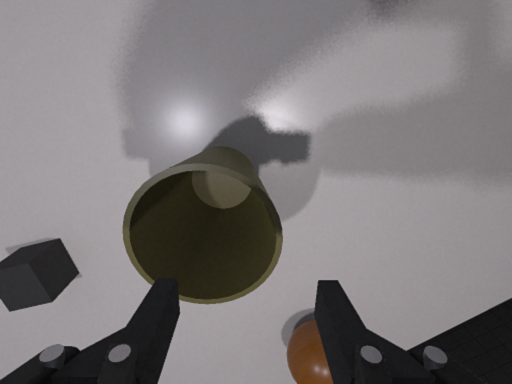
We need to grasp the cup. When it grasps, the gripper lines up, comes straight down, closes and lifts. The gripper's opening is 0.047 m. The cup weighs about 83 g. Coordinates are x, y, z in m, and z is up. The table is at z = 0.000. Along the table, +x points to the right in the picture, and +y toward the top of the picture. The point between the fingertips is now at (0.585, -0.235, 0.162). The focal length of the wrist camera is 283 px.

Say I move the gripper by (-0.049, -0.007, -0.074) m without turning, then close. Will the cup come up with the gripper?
Yes

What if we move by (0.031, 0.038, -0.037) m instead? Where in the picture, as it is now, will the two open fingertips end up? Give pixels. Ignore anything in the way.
(266, 162) and (377, 164)

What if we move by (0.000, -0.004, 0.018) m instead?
(165, 352) and (328, 353)

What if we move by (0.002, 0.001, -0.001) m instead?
(185, 291) and (320, 292)

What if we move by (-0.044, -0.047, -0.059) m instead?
(134, 291) and (214, 292)

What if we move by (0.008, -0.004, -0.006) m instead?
(205, 295) and (333, 296)

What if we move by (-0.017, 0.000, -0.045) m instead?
(165, 233) and (261, 234)

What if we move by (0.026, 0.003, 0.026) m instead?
(257, 357) and (440, 358)

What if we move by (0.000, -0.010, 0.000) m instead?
(181, 319) and (313, 320)
